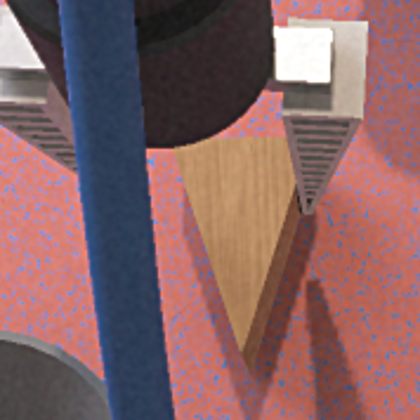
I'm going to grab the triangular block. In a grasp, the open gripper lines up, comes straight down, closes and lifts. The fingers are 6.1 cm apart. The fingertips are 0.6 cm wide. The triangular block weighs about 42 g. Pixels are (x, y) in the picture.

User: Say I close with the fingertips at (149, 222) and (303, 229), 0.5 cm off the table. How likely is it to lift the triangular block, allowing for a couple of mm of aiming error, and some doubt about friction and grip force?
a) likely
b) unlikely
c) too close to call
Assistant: a
